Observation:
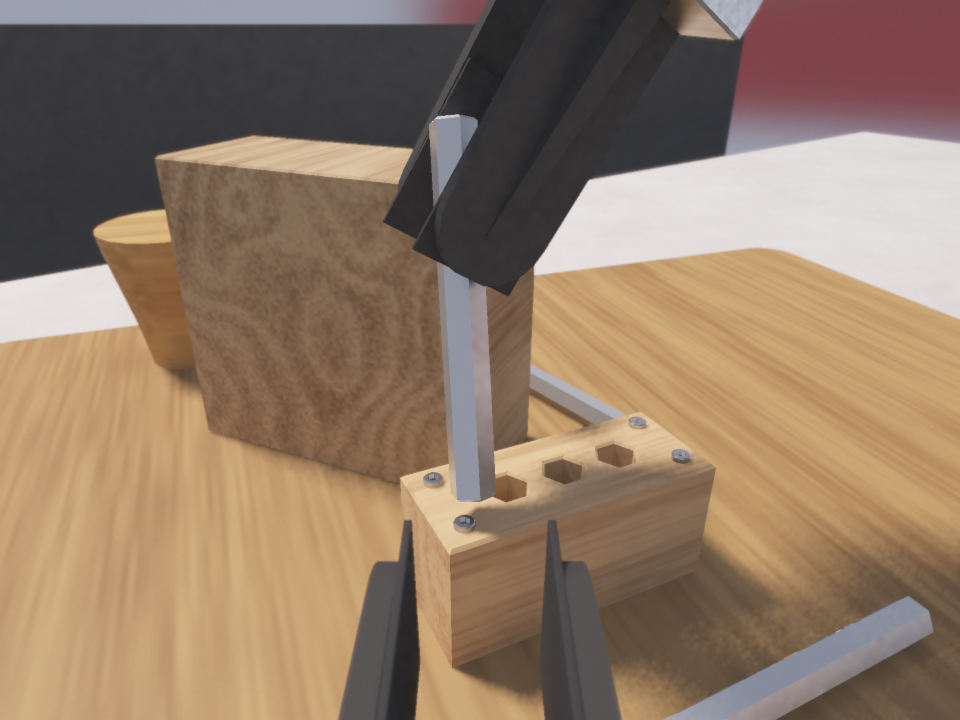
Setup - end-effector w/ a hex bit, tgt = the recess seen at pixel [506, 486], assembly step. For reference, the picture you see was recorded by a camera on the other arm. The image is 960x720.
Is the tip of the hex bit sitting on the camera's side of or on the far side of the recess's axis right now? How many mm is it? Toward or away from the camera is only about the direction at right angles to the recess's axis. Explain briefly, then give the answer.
Bottom at (473, 496), recess at (506, 486)
Gap along the axis ≈ 4.9 mm
Pushed straight in, it lands at (473, 516)
Its miss has a component of 30.8 px towards the camera
Scale that way ≈ 3.06 px/mm
Offset = 30.8 / 3.06 = 10.1 mm
Final answer: 10.1 mm to the camera's side
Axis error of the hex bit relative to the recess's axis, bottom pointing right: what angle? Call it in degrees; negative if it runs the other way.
+4
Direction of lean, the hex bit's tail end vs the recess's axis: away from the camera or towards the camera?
away
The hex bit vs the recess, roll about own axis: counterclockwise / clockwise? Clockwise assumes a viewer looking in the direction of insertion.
counterclockwise
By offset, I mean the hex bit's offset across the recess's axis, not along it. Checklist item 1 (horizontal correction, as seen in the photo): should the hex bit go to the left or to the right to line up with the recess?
Right
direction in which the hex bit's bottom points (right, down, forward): [0.05, 0.99, 0.12]
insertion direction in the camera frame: [-0.01, 0.90, 0.44]
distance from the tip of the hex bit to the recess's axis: 12.1 mm
